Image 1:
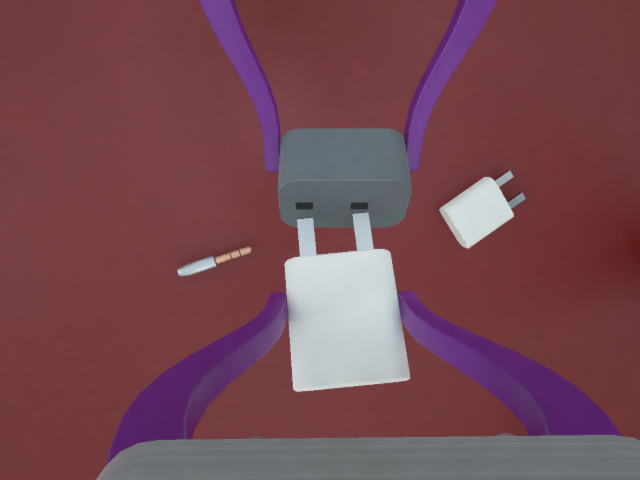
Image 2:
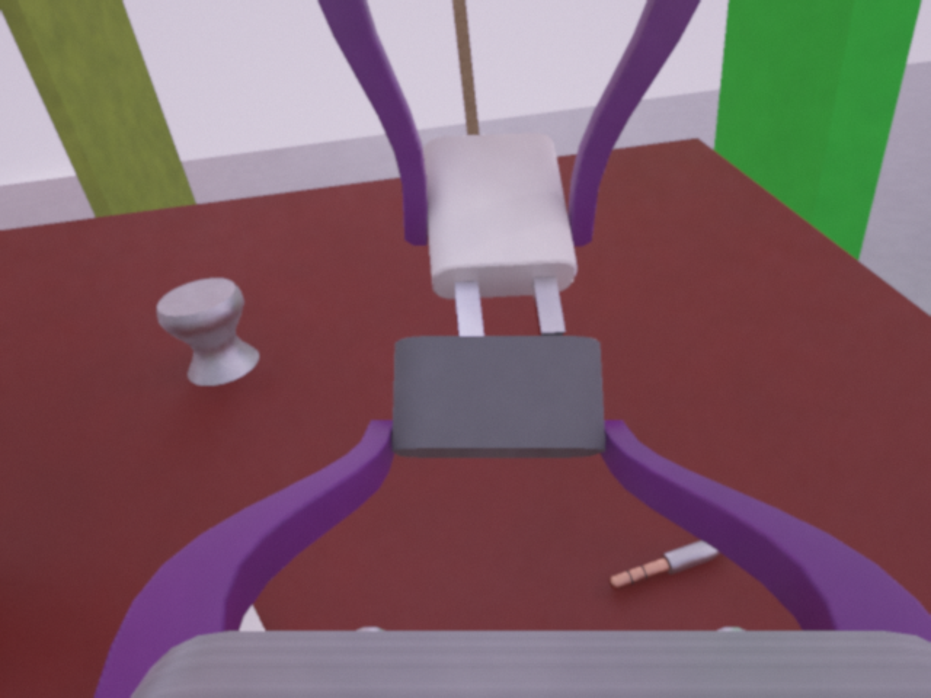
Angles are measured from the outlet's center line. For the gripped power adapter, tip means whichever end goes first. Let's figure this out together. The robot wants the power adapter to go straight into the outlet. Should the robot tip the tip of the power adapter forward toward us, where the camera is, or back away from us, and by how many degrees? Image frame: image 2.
Back away from us, 11 degrees.

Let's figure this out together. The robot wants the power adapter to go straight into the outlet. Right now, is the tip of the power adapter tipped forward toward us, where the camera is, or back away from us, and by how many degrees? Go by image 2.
Forward toward us, 11 degrees.

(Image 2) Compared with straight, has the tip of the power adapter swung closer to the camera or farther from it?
closer

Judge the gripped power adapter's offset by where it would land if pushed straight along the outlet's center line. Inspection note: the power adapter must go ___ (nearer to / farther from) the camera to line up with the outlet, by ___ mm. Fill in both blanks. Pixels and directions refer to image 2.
Nearer to, 2.2 mm

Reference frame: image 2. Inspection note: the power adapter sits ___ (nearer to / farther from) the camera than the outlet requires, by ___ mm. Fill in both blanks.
Farther from, 2.2 mm

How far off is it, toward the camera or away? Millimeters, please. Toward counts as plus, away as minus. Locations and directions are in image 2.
-2.2 mm

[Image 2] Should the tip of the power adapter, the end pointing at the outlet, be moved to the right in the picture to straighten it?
No

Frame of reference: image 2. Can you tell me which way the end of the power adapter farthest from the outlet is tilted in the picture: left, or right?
Left

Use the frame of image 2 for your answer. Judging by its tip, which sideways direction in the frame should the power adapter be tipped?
Left
